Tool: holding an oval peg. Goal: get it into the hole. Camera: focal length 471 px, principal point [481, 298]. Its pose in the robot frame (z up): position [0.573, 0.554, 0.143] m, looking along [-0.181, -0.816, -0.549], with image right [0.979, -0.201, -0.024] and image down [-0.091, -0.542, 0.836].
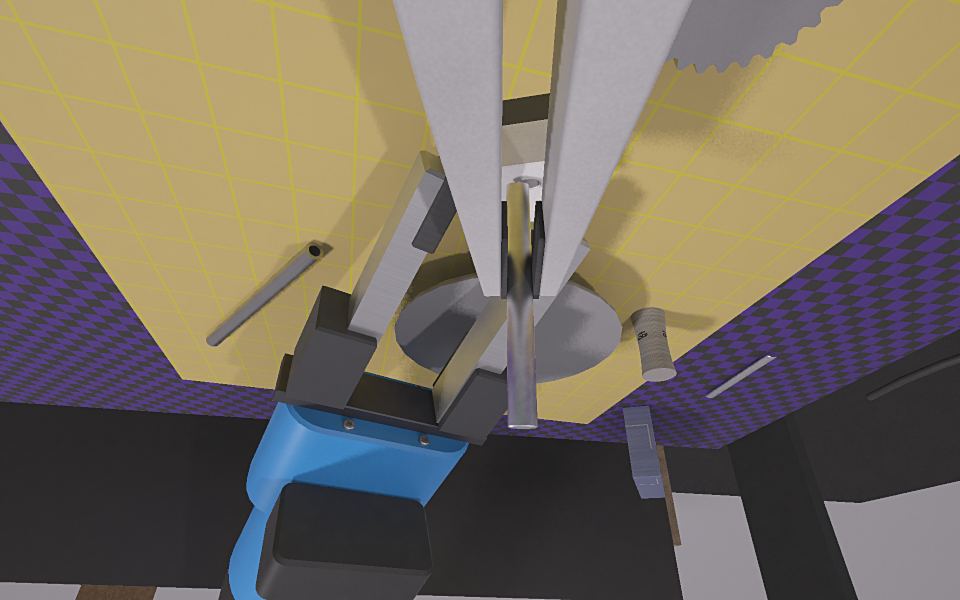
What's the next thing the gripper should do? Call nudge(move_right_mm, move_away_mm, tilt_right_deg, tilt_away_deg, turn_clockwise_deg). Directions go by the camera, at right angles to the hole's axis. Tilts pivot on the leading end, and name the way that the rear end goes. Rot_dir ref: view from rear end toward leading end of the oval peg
nudge(3.0, 2.6, 0, -6, -9)
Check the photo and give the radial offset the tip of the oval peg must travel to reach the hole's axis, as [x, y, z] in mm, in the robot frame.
[2.7, -2.9, 0.0]
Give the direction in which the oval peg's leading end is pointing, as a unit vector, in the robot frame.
[0.02, 0.11, -0.99]
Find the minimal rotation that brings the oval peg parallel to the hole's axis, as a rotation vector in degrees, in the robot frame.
[-6, 1, 0]
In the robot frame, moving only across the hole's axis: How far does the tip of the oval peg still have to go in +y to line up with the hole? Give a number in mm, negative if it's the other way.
-2.9
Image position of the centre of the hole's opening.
[527, 184]
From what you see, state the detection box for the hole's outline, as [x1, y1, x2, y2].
[515, 180, 539, 189]
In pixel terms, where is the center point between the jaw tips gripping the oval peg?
[519, 280]
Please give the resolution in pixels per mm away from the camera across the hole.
2.4
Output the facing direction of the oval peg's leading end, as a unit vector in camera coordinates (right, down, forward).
[0.02, -0.89, 0.46]
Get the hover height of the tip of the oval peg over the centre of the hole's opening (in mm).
2.5
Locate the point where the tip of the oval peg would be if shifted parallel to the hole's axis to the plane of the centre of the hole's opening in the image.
[517, 179]
